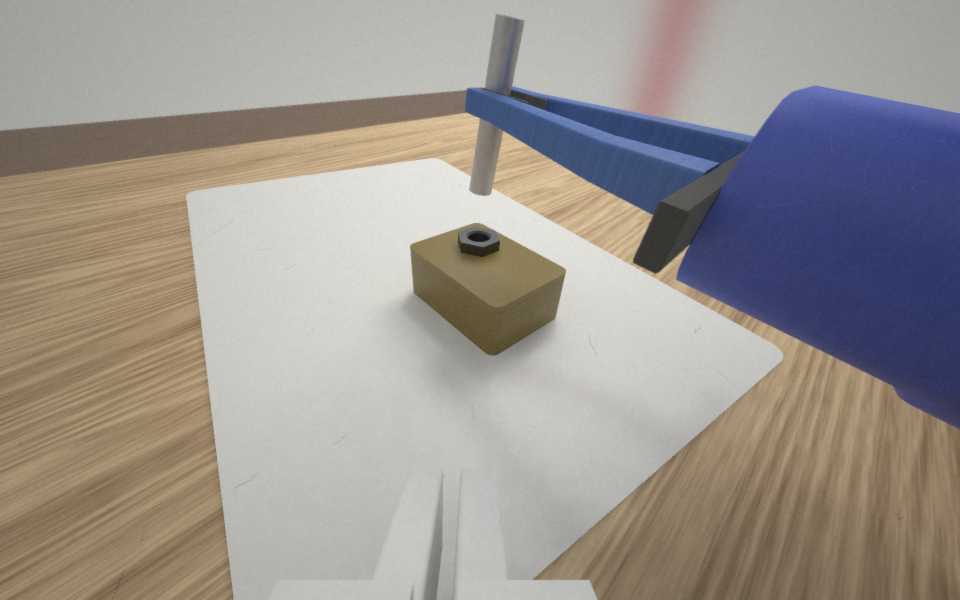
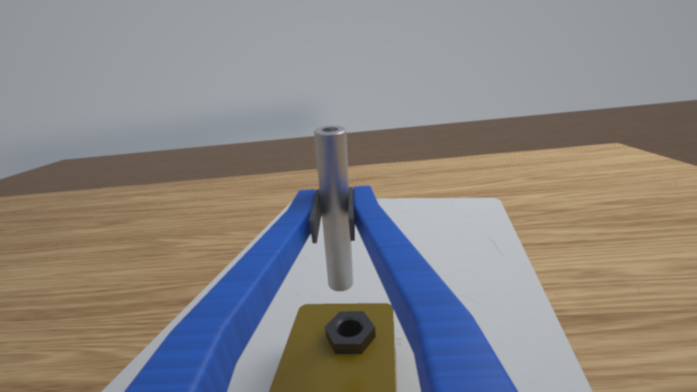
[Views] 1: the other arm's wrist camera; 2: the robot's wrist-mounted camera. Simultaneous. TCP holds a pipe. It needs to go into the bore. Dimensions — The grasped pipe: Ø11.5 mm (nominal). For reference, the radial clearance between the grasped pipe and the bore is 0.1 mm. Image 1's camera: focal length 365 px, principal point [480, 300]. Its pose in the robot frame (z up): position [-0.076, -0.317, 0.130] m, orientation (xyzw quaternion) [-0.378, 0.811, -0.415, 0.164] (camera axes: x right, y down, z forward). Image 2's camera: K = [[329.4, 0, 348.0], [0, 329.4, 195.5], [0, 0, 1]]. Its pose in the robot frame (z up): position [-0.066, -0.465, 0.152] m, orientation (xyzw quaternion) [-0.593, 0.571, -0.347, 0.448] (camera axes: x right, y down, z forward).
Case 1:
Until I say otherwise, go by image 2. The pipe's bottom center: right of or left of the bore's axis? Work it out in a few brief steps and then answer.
Bottom at [340, 282], bore at [349, 326]
Gap along the axis ≈ 26.1 mm
Pushed straight in, it lands at [346, 327]
Its miss has a component of 3.0 px left
Scale that way ≈ 2.08 px/mm
Offset = 3.0 / 2.08 = 1.4 mm
Answer: left
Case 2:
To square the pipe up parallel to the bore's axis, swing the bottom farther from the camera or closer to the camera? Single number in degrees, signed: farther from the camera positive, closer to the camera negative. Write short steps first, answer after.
If it were straight, the pipe would be seen about 55° from end-on
It's seen about 48° from end-on
Its back end leans 55 - 48 = 7° closer to the camera, so its bottom points farther from the camera
Answer: -7
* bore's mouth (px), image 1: [478, 236]
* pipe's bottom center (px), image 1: [480, 190]
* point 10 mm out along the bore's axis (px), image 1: [479, 219]
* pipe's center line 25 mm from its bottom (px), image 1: [489, 139]
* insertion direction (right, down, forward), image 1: [-0.05, 0.80, 0.60]
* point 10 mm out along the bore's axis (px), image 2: [347, 309]
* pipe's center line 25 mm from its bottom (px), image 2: [337, 236]
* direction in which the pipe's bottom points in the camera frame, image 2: [0.04, 0.89, 0.46]
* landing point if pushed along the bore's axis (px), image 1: [478, 237]
